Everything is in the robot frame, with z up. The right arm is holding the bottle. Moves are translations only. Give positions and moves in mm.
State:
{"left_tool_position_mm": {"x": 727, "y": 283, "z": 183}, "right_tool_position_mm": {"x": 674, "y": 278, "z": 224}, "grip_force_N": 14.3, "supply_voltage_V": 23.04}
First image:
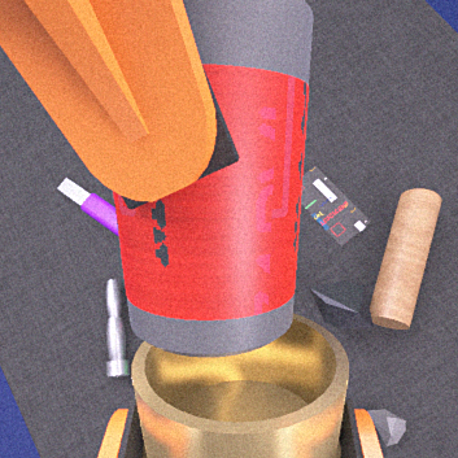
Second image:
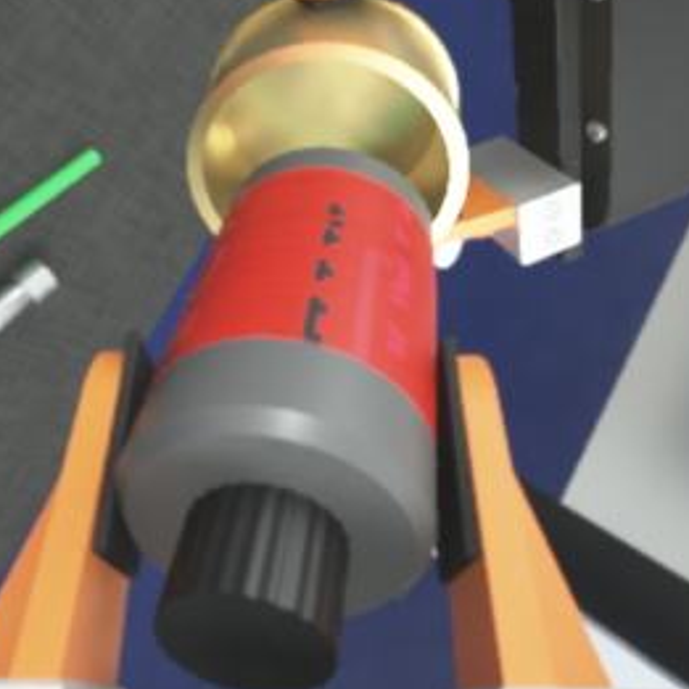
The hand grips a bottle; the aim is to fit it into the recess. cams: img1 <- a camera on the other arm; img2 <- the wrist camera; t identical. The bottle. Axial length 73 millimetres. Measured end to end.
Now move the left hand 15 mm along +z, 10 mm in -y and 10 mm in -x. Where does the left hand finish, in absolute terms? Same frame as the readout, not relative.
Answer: {"x": 717, "y": 273, "z": 198}
